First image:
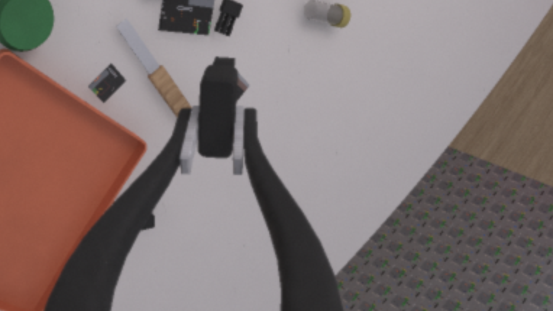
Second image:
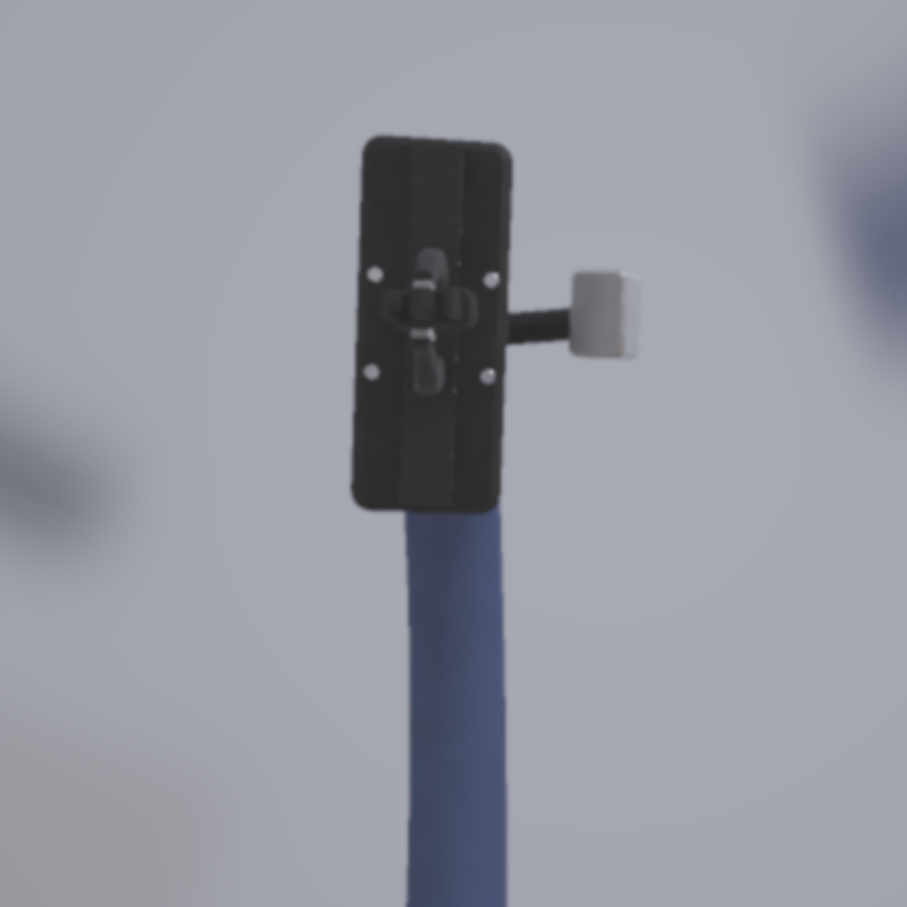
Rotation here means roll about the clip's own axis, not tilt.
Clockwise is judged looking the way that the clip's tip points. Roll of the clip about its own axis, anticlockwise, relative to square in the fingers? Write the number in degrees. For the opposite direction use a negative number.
-4
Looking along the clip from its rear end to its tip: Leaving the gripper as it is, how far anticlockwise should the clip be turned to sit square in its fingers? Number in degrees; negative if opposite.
4
